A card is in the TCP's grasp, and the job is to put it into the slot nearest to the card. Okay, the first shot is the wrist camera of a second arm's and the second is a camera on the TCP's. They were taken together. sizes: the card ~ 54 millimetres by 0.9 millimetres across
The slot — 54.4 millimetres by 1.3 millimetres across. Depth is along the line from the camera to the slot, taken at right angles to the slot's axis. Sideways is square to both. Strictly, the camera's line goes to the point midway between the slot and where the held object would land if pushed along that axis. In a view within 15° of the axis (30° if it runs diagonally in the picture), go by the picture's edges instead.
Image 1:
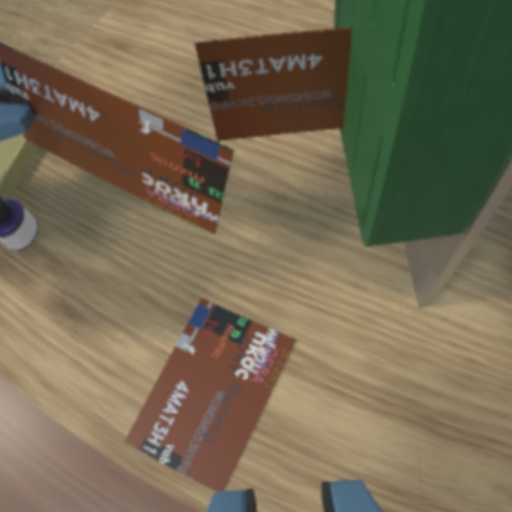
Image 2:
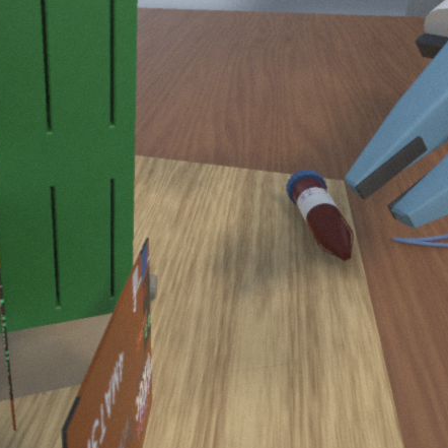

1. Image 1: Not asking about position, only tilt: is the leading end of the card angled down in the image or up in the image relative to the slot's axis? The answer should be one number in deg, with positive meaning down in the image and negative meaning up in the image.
+30.8
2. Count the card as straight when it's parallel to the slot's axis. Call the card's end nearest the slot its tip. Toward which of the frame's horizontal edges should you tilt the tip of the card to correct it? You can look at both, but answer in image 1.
Toward the top edge
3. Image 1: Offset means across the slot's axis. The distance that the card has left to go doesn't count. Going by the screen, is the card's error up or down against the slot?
The error is up on the screen.
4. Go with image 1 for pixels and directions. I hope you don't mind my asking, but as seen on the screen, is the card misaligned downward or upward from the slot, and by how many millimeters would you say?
Upward, 2 mm
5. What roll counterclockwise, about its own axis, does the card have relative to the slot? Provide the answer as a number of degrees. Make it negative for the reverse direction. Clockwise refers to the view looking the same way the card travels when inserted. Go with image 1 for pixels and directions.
+1.3
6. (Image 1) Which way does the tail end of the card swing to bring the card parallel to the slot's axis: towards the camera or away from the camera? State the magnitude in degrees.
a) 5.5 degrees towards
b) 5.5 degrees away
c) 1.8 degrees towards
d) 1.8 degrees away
c
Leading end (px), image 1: x=223, y=198
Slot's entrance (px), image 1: x=371, y=187
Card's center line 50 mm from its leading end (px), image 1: x=89, y=134
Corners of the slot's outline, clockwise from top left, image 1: x=380, y=137, x=381, y=140, x=363, y=226, x=362, y=223
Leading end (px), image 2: x=149, y=321
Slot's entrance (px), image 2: x=112, y=241
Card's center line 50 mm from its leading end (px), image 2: x=117, y=431
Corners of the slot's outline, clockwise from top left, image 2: x=110, y=182, x=114, y=181, x=114, y=295, x=111, y=296
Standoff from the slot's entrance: 47 mm
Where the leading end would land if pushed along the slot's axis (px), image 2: x=109, y=239
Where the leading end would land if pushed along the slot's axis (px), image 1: x=370, y=182
